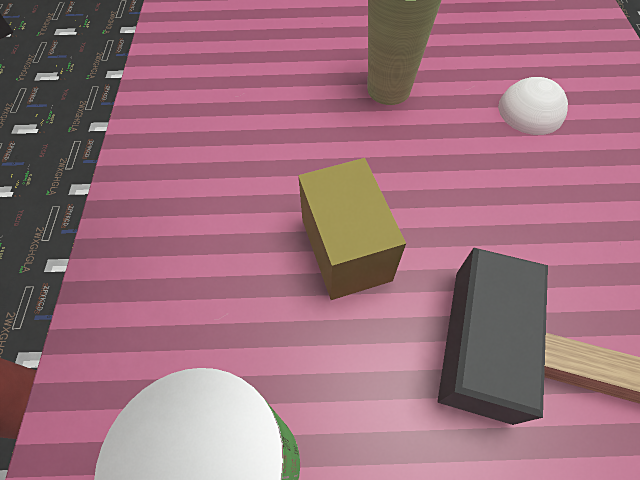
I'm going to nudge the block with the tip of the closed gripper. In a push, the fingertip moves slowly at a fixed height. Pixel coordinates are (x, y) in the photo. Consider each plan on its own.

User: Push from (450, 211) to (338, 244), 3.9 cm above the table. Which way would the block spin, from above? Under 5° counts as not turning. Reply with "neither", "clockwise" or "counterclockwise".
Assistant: clockwise

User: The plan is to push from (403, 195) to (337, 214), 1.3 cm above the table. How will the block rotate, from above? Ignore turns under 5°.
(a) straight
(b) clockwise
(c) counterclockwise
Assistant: c

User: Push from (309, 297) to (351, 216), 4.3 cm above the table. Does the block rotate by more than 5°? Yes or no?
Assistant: Yes

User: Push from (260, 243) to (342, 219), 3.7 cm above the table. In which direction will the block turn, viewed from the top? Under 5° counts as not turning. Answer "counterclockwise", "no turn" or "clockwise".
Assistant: clockwise
